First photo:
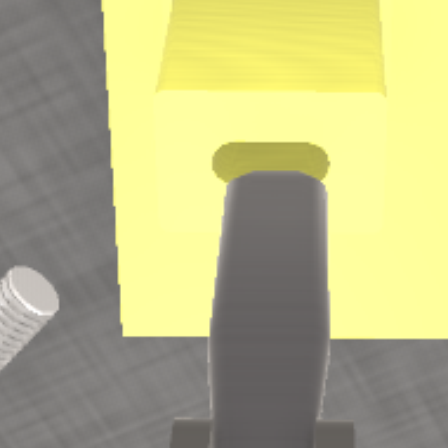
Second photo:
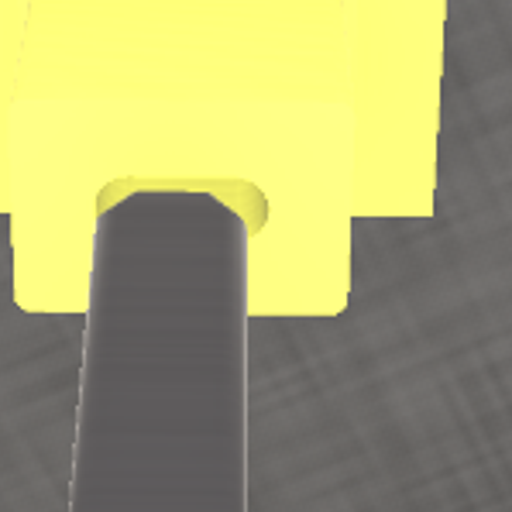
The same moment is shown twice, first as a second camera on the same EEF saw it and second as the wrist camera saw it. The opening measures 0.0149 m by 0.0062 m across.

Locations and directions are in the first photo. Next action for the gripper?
Swing the gripped handle's tail end 6° away from the viewer, pivoting on its leading end. Shift the gripped handle 1 mm to the left and 1 mm toward the viewer. Then push it straight in.

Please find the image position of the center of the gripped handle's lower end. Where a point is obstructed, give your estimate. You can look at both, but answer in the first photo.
[276, 179]

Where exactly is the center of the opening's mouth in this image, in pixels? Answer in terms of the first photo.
[270, 163]

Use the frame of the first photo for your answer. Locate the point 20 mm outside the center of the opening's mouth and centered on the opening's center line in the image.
[266, 247]

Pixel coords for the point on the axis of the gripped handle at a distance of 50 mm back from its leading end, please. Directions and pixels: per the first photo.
[267, 382]

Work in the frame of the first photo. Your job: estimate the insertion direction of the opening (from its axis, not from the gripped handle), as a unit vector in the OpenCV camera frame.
[0.00, -0.52, 0.85]

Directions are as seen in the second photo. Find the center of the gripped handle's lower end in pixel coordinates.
[171, 203]

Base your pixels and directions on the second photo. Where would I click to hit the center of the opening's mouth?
[181, 209]

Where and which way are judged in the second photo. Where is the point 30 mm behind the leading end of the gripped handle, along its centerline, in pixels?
[161, 423]

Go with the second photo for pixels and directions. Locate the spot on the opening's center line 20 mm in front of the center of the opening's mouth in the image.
[177, 327]

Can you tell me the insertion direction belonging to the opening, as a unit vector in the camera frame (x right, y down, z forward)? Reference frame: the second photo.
[0.00, -0.52, 0.85]

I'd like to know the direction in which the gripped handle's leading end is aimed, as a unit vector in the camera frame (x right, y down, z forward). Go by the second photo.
[0.00, -0.61, 0.79]

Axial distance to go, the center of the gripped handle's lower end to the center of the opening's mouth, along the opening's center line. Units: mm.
2 mm

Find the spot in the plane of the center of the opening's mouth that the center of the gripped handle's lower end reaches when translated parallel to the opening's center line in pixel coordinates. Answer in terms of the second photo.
[172, 195]

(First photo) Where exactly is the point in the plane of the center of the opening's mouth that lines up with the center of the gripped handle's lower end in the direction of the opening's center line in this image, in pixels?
[277, 173]
